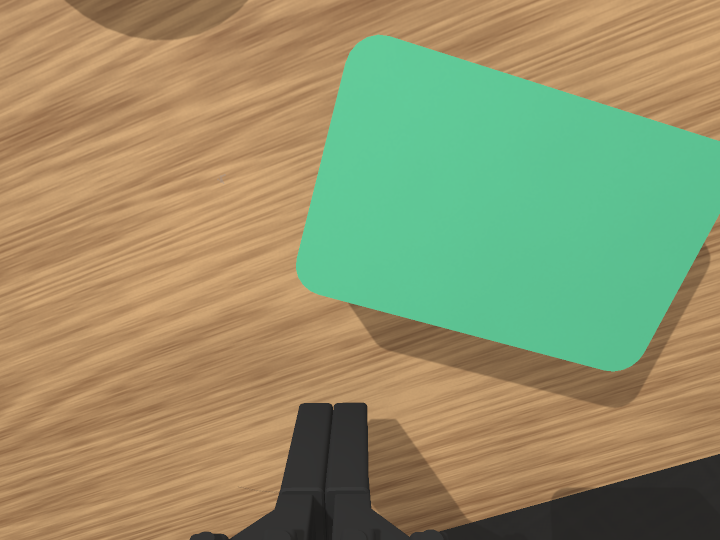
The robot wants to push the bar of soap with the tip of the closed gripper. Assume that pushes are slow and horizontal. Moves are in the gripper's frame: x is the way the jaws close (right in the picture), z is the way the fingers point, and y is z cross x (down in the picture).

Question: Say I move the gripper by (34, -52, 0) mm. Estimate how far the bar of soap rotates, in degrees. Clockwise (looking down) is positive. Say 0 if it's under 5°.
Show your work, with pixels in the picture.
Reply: The push goes from (334, 428) to (451, 267).
In the picture, it goes mostly up.
The center of mass is at (493, 212).
The push's line passes through the center of mass.
Pushing up, through the center of mass, slides it with almost no turn.
Answer: 0

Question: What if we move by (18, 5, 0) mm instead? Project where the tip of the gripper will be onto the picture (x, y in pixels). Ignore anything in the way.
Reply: (392, 440)
